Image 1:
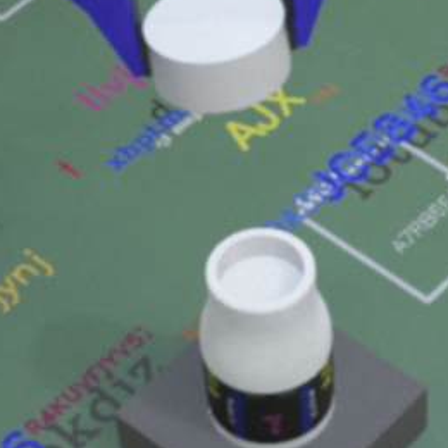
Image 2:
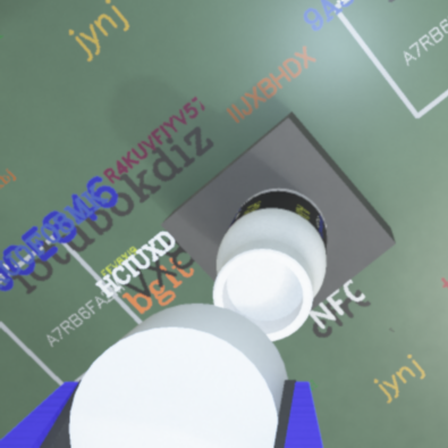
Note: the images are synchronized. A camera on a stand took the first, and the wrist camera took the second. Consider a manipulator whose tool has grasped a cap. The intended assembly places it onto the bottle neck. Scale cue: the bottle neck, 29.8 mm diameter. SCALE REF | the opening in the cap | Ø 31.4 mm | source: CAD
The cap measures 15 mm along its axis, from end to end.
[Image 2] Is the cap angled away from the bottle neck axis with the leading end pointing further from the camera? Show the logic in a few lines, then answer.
If it were straight, the cap would be seen about 33° from end-on
It's seen about 26° from end-on
Its tail end leans 33 - 26 = 7° nearer to the camera, so its leading end points further from the camera
Final answer: Yes

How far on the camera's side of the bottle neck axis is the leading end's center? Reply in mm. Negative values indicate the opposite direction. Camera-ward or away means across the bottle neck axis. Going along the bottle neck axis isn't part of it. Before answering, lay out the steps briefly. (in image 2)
Image 2: leading end at (198, 392), bottle neck at (262, 297)
Image 1: leading end at (222, 71), bottle neck at (260, 268)
Let g be the gap along the axis, d the offset away from image 2's camera, and s the offset to the right in image 2
s ≈ -7.4 mm
In image 2 it looks 20.0 mm out along the axis: 0.41 g + 0.91 d + 0.04 s = 20.0
In image 1 it looks 50.0 mm out along the axis: 0.64 g - 0.75 d - 0.17 s = 50.0
Solving: g = 66.9 mm, d = -7.9 mm
Final answer: +7.9
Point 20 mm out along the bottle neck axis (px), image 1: (256, 221)
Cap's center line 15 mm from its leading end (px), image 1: (213, 21)
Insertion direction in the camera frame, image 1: [0.02, 0.59, 0.81]
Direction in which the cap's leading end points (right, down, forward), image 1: [0.10, 0.70, 0.71]
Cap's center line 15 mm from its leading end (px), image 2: (174, 429)
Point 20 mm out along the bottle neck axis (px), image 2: (254, 327)
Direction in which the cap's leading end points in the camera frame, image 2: [0.00, -0.05, 1.00]
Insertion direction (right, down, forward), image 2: [-0.05, -0.21, 0.98]
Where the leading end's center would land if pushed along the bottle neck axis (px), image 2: (246, 266)
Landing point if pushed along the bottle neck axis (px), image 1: (238, 244)
